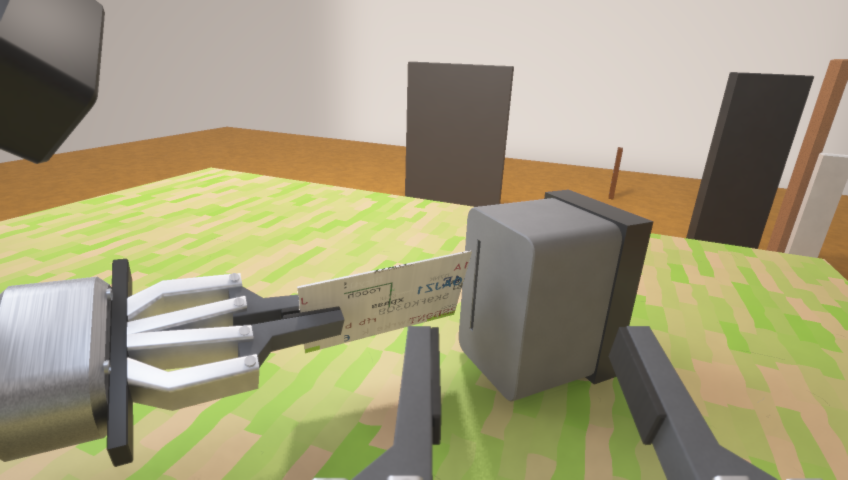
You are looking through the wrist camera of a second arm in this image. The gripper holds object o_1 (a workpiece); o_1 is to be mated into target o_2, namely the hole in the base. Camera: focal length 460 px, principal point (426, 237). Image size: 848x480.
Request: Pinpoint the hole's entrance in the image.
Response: (474, 287)
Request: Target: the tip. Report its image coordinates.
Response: (462, 284)
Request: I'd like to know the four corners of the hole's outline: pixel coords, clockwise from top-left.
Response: (477, 239), (480, 241), (472, 331), (470, 328)
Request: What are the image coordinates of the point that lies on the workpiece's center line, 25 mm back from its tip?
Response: (419, 294)
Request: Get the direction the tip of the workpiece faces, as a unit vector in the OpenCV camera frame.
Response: [0.92, -0.18, 0.34]
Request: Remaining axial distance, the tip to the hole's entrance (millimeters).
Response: 9.8 mm
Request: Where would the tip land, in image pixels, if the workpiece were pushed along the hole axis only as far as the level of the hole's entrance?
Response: (477, 281)
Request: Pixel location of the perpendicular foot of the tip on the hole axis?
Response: (459, 290)
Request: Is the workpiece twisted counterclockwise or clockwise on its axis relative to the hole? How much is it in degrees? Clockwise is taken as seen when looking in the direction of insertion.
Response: 23° clockwise
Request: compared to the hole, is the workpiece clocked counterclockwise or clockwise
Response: clockwise
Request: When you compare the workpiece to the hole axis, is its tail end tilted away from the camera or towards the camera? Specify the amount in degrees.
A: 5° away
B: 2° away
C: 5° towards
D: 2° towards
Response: A
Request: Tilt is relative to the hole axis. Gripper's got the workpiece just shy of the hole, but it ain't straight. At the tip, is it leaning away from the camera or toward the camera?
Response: Toward
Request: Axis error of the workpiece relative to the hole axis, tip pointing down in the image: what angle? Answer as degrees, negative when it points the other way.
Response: -2
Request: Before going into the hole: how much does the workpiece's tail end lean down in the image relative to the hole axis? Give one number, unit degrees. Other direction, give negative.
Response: 2
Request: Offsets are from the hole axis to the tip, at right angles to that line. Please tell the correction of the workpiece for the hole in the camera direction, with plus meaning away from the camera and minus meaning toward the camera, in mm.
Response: +4.5 mm
